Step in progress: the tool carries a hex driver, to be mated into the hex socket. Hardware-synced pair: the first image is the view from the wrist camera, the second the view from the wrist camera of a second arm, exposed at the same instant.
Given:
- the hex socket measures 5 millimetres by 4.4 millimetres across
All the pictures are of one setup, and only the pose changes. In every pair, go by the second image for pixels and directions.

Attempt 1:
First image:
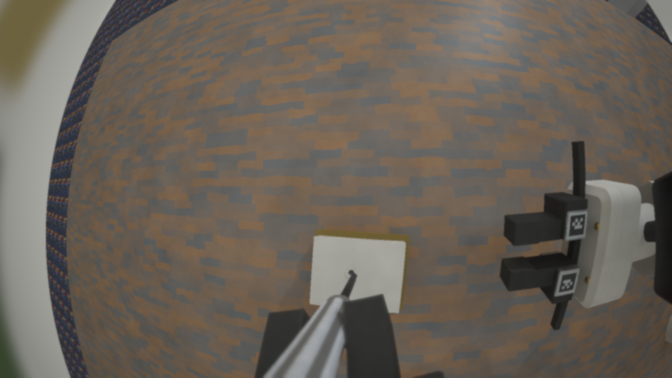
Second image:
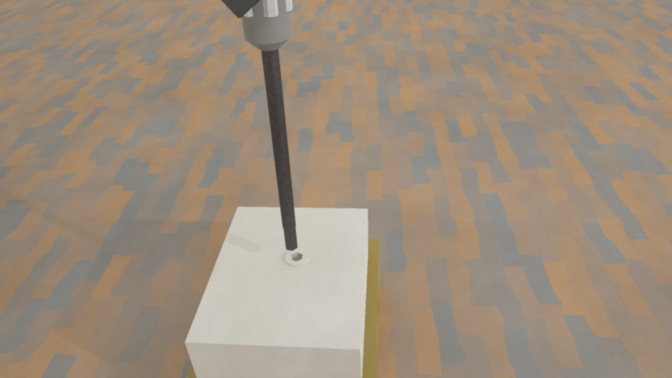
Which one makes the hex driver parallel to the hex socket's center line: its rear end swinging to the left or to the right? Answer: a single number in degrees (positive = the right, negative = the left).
-0.7
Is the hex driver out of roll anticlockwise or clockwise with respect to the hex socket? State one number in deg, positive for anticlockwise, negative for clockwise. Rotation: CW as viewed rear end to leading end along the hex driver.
18.2
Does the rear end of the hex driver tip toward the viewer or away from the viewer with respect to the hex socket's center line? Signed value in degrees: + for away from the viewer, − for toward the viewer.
-1.5

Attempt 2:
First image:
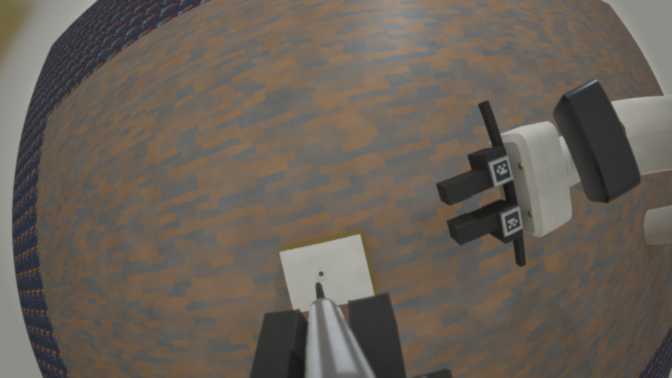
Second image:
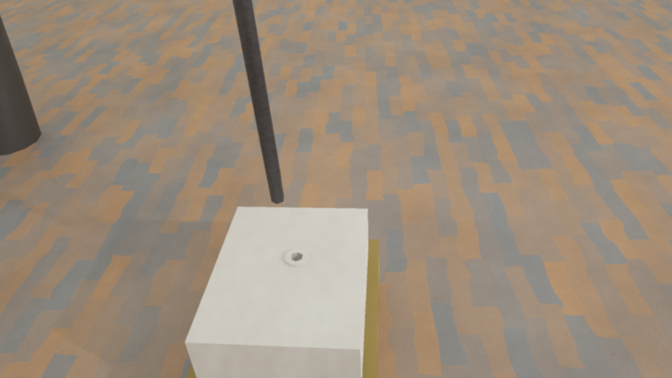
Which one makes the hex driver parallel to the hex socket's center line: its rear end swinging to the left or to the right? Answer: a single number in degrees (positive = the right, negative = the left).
1.5
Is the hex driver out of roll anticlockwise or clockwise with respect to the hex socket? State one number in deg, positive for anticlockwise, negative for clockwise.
1.8
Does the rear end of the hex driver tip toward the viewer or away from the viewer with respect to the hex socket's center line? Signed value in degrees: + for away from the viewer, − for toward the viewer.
-8.6

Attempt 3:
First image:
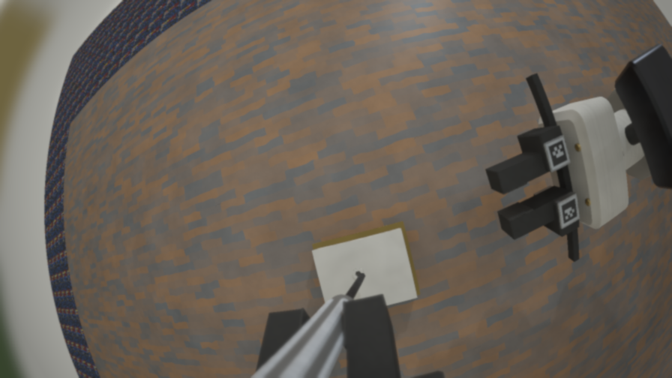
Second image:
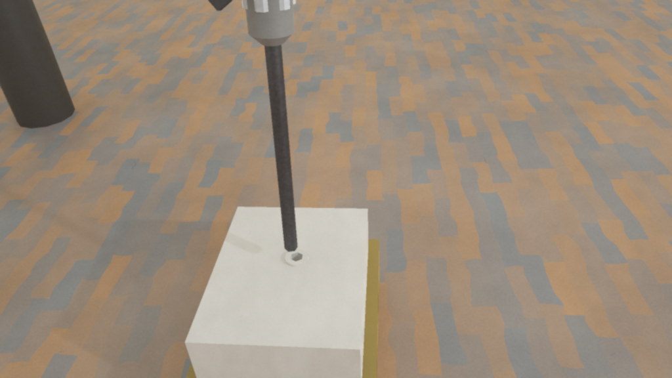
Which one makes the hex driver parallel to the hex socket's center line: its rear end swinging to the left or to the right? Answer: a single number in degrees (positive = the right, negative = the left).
-1.6
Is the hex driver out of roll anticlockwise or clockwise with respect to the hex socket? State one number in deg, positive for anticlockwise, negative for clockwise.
-15.0
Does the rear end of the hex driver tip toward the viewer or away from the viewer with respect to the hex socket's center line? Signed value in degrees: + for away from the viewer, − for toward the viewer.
1.4

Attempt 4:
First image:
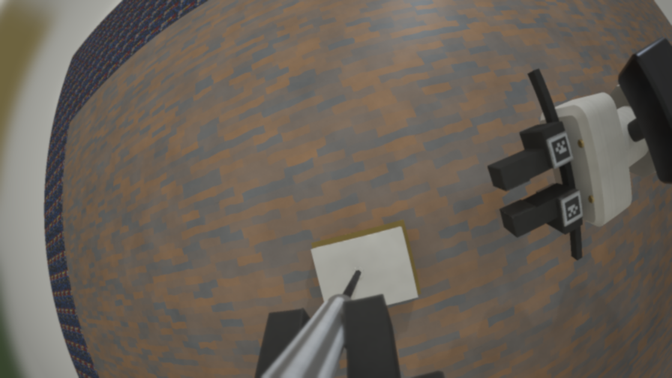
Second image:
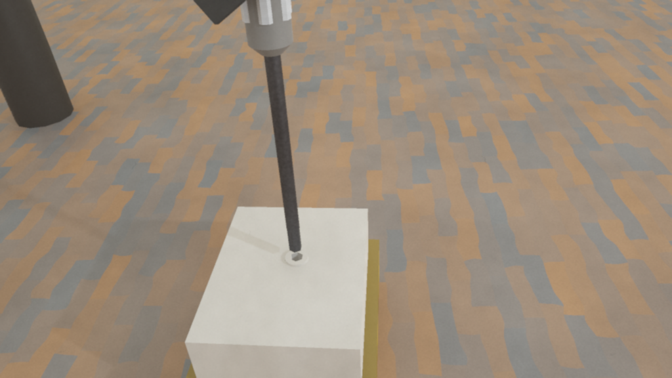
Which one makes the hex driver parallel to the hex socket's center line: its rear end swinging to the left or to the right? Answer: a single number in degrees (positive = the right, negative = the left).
0.0
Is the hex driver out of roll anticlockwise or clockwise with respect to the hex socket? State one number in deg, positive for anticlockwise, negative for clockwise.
0.0
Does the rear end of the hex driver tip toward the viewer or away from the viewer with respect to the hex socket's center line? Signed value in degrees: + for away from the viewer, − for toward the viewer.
0.0

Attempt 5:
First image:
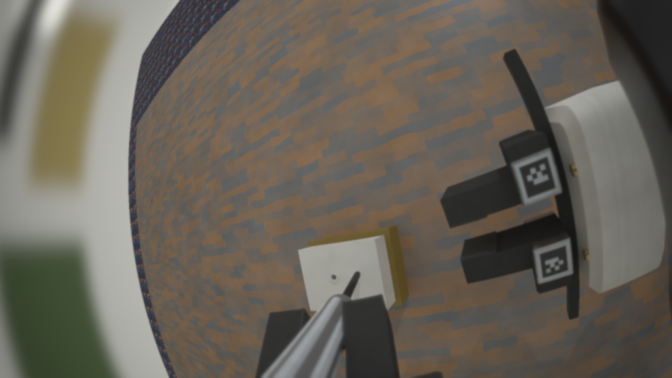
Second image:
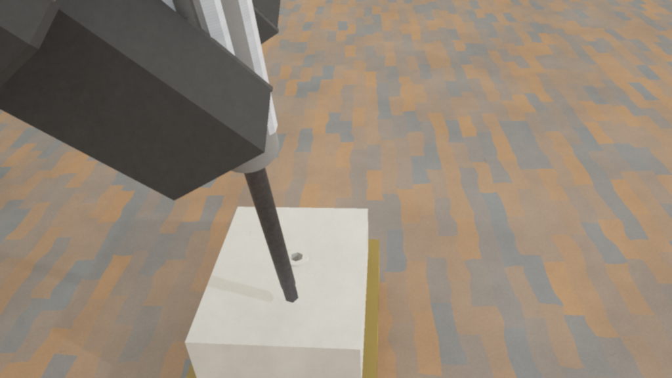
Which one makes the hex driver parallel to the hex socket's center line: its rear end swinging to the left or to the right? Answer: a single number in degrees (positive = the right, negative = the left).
3.2
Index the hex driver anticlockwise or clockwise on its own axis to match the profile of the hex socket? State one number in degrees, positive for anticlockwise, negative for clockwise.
-17.0
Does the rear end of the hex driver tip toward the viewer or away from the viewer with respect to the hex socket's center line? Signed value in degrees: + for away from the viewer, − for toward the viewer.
-20.0

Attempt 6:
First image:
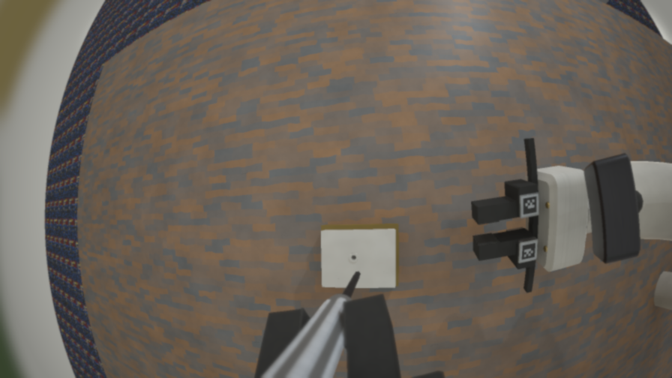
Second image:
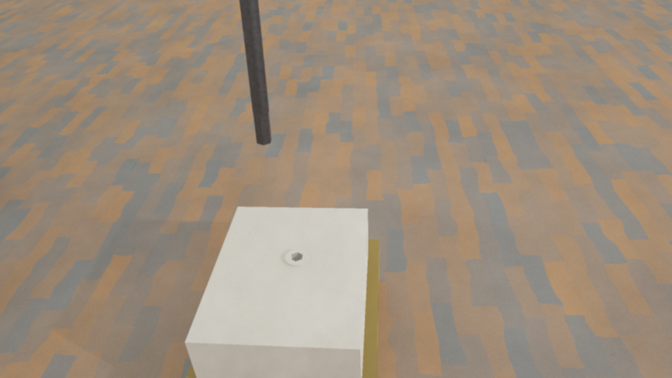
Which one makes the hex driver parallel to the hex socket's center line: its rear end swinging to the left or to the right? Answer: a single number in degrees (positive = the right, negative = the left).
-1.7
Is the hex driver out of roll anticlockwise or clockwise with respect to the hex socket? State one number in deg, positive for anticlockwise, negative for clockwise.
4.2
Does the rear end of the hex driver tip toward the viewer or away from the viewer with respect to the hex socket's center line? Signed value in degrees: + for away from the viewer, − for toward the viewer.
0.5
